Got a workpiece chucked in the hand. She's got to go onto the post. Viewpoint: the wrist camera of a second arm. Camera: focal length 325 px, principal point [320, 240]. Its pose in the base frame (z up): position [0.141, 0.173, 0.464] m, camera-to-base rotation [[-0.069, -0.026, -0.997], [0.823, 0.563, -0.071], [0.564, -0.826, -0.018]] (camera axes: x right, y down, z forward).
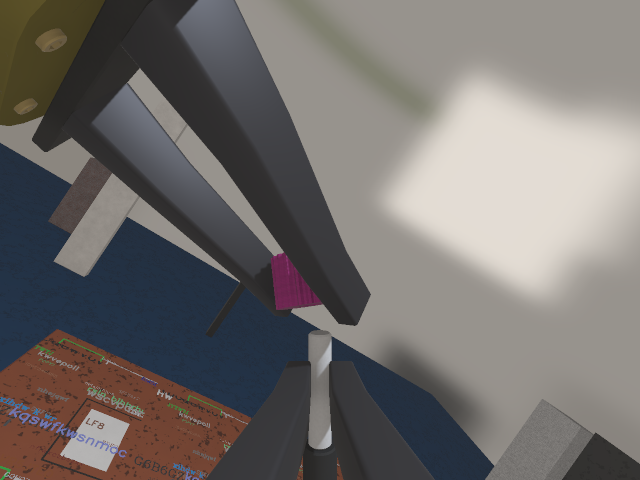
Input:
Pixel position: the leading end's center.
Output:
[310, 305]
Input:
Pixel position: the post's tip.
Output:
[319, 332]
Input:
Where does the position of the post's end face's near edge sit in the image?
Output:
[320, 335]
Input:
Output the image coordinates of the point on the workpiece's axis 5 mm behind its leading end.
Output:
[309, 291]
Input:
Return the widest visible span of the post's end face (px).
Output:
19
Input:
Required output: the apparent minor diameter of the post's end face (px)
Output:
5
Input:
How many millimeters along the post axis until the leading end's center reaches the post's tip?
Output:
10.1 mm
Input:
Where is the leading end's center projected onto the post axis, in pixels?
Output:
[319, 305]
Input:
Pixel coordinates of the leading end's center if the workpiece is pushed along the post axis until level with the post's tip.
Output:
[310, 331]
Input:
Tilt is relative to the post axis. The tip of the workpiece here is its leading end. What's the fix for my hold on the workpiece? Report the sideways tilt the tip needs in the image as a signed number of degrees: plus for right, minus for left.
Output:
-8°
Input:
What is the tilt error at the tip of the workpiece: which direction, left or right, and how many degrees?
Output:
Right, 8°
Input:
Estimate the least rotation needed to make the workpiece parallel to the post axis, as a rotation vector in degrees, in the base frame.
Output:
[-9, 9, 6]
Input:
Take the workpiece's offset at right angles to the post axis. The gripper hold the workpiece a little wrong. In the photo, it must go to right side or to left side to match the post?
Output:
Right side
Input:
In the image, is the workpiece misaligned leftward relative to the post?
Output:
Yes
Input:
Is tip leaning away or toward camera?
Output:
toward
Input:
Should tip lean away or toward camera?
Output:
away
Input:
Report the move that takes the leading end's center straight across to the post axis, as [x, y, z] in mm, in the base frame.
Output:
[1.1, 3.0, 2.0]
